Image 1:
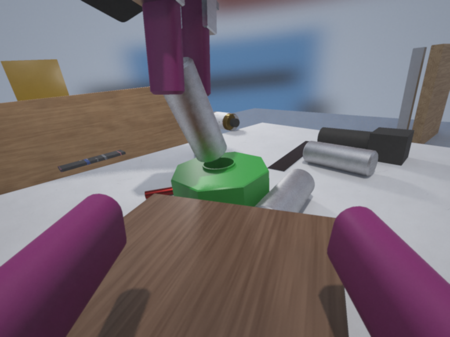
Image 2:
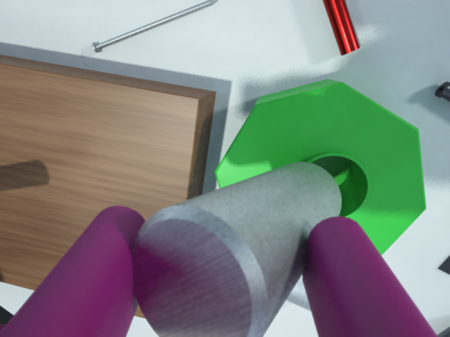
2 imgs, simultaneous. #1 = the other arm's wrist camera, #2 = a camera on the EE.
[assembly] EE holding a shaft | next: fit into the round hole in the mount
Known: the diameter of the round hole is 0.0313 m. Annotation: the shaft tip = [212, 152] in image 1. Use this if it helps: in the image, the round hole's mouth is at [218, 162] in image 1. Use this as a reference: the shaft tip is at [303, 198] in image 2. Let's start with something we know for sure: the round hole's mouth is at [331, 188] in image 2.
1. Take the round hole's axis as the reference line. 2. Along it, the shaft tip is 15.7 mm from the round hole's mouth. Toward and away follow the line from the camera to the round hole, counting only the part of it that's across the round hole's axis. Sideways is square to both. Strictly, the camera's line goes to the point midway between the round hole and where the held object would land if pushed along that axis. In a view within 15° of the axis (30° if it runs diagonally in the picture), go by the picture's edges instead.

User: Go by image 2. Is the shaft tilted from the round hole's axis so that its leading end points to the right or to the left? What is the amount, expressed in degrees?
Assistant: right, 15.1°

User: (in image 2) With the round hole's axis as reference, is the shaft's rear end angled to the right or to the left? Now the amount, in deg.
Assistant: left, 15.1°
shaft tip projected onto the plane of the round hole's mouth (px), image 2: [300, 184]
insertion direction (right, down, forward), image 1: [0.09, 0.92, 0.38]

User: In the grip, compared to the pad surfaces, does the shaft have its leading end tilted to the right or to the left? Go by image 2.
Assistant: right

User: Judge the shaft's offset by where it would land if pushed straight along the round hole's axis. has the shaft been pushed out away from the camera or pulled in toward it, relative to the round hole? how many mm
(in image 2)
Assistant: pulled in toward the camera, 6.1 mm

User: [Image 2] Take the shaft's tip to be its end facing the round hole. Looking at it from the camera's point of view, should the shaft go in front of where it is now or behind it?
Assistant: behind
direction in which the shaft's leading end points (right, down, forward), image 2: [0.48, -0.12, 0.87]

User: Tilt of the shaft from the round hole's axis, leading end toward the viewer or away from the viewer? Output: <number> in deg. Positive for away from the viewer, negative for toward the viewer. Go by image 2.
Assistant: +16.3

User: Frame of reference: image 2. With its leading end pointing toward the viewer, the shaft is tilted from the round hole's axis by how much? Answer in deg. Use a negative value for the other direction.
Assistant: -16.3

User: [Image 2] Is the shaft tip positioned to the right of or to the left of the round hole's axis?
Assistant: left
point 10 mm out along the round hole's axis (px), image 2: [335, 197]
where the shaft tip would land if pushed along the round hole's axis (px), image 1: [213, 168]
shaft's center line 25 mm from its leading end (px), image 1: [202, 131]
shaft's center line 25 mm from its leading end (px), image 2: [284, 212]

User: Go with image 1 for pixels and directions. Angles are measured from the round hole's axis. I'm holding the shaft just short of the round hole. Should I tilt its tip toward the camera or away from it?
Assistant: Toward the camera.

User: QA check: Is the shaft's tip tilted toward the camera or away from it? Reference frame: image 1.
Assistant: The tip is tilted 16.7° away from the camera.
